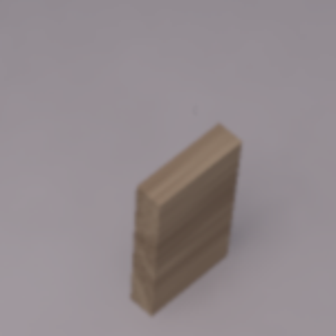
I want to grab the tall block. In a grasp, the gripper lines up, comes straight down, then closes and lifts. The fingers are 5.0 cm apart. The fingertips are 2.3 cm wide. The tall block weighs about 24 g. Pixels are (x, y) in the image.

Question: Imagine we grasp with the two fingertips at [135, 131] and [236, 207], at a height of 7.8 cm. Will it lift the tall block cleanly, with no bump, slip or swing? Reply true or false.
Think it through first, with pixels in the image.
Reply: Way in: clear.
Between the pads: nothing. They close 0.3 cm short of it.
Answer: false
